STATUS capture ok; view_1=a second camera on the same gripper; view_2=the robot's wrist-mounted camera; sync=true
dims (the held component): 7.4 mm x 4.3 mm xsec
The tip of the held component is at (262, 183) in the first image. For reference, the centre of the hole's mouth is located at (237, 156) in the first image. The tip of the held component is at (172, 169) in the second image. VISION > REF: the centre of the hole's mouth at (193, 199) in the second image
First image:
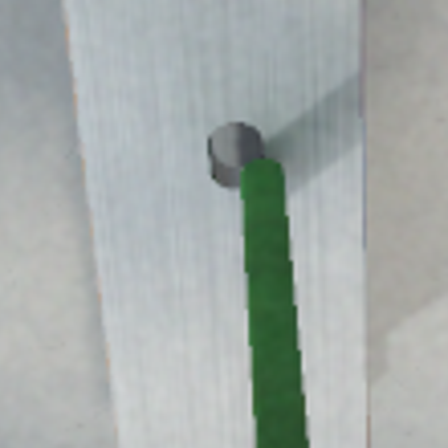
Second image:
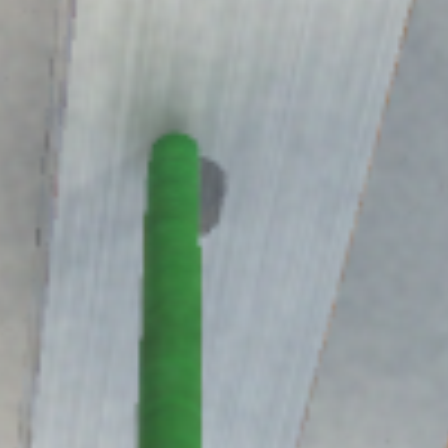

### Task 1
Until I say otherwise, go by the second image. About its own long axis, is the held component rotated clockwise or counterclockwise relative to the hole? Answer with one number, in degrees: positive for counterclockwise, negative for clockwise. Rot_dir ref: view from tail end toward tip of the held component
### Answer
0
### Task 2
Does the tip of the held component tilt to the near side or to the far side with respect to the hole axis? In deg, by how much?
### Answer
Far side, 3 deg
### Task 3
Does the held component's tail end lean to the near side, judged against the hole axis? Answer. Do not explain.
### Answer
Yes
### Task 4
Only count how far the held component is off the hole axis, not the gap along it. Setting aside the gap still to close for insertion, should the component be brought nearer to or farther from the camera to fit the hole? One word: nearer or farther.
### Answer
farther
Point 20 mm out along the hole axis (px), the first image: (229, 317)
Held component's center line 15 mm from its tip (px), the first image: (271, 306)
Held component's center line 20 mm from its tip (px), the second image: (170, 295)
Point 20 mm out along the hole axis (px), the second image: (209, 337)
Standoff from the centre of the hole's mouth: 0.4 mm
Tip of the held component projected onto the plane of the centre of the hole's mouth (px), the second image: (171, 166)
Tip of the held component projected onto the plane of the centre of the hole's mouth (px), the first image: (262, 181)
